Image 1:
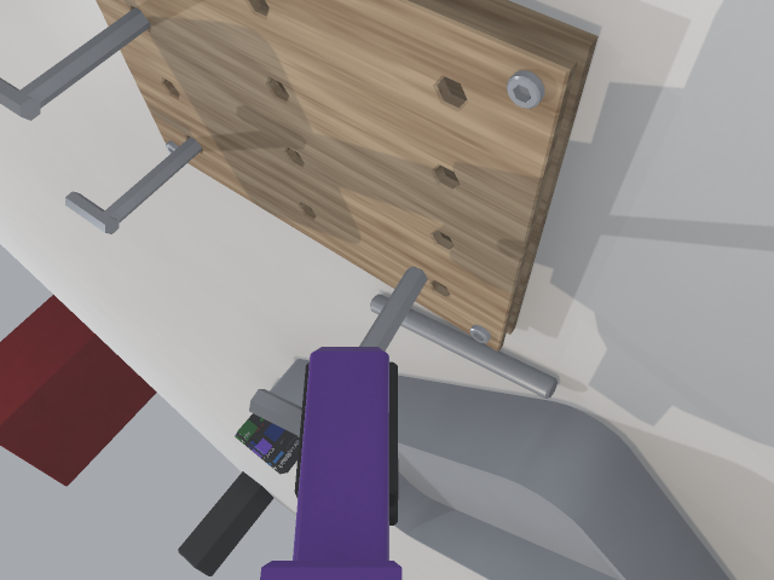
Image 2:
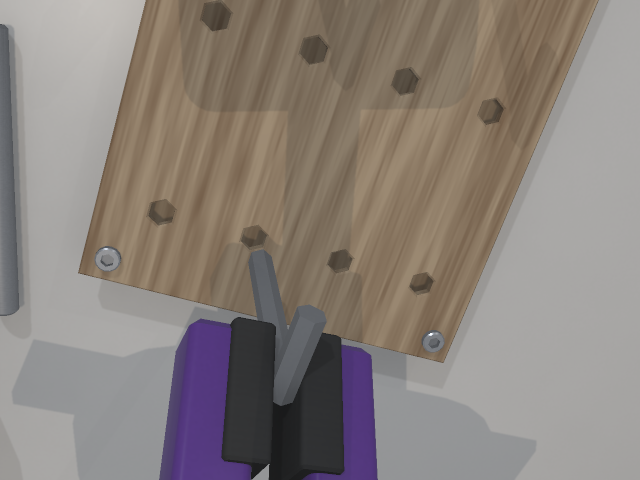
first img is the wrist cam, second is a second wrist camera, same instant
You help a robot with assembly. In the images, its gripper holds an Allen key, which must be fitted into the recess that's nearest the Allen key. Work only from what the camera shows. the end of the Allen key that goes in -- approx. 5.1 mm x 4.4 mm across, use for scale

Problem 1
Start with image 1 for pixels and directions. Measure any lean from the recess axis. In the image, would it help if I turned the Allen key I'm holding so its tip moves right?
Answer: Yes

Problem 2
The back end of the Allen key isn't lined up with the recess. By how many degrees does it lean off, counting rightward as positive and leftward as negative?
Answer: +7°

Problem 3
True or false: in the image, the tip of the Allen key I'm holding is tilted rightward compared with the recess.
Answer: False

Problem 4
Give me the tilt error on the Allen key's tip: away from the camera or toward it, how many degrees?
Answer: Away from the camera, 8°

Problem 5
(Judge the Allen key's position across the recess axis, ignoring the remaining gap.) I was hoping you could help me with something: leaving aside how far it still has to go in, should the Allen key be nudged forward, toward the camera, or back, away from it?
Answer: back

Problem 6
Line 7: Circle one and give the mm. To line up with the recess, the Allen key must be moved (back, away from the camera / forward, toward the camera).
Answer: Back, away from the camera, 1.1 mm

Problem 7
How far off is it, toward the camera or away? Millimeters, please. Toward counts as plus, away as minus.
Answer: +1.1 mm
